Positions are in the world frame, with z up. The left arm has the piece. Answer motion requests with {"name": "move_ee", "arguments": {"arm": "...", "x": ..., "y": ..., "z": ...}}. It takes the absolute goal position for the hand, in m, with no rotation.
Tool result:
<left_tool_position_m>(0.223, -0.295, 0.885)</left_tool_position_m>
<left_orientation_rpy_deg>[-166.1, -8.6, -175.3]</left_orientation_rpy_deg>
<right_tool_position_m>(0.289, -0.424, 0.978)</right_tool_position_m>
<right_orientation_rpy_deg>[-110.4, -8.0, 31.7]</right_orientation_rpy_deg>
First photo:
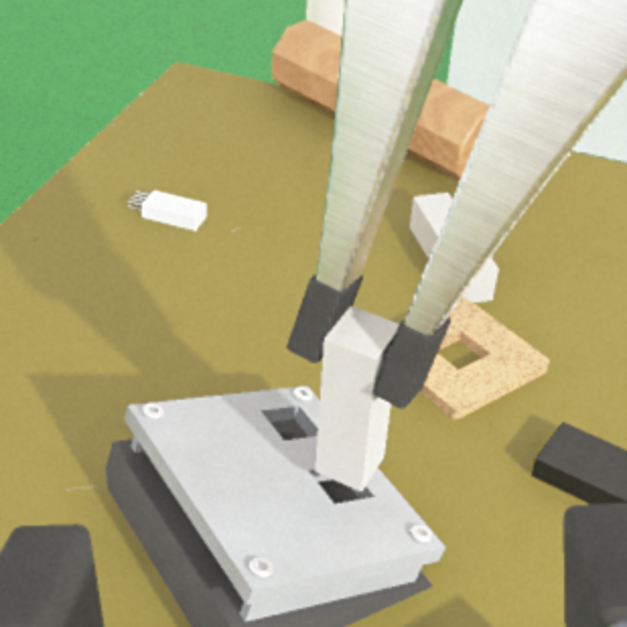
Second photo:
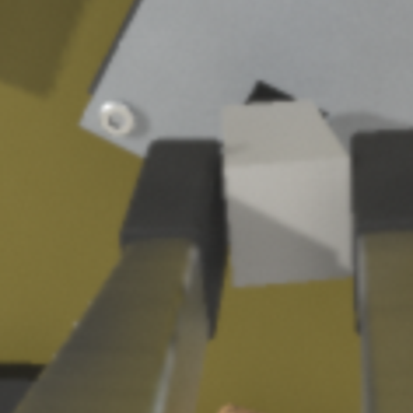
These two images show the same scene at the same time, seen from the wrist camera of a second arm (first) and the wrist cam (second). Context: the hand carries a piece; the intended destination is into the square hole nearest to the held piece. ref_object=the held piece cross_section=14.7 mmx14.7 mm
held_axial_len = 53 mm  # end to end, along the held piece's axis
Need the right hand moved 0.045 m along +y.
{"name": "move_ee", "arguments": {"arm": "right", "x": 0.289, "y": -0.379, "z": 0.978}}
